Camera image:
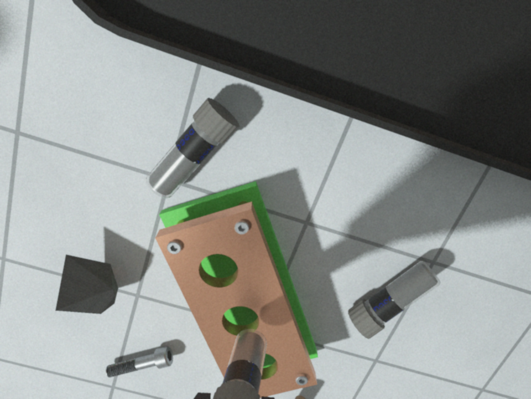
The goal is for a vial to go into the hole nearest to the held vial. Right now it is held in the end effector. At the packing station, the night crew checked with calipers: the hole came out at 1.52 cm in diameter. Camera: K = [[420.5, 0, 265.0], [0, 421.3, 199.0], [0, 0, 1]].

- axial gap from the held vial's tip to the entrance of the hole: 10.7 mm
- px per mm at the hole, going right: 2.5
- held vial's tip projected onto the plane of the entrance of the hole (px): [252, 322]
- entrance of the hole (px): [240, 321]
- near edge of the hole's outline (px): [241, 306]
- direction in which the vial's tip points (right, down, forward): [0.11, -0.27, 0.96]
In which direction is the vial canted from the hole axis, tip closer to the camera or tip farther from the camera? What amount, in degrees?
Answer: 7.2 deg farther
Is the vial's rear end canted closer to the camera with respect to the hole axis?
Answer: yes
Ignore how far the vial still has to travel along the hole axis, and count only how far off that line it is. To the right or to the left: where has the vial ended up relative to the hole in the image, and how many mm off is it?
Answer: To the right, 4.8 mm
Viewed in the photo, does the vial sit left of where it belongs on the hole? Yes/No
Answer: No
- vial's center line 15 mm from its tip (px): [245, 367]
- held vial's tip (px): [251, 341]
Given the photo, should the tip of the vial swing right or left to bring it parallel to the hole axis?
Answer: left
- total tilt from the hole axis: 9.8 deg
